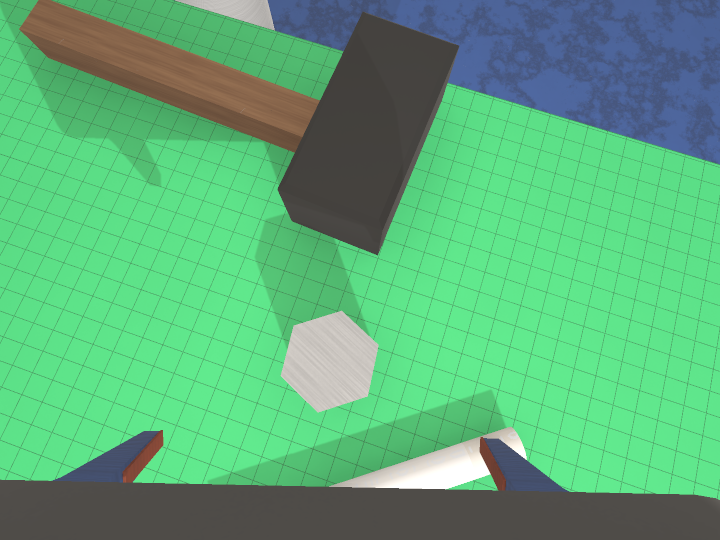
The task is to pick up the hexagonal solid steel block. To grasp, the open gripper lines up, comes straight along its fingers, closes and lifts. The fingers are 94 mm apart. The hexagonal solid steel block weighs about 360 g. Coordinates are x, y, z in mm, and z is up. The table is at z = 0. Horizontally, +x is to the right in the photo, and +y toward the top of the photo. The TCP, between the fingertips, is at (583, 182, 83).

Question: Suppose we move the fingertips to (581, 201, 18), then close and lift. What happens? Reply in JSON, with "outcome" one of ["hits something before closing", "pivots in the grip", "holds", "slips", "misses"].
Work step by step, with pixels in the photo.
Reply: Open fingertips: (224, 368) and (433, 373)
Their height above the table: 18 mm
Way in: clear.
The fingers overlap it by 26 mm from their tips.
Width at the pads: 36 mm
Once gripped, the pads press on it about 5° from head-on.
Weight: about 360 g
Center of mass: (332, 360)
The pads can hold that.
Answer: {"outcome": "holds"}
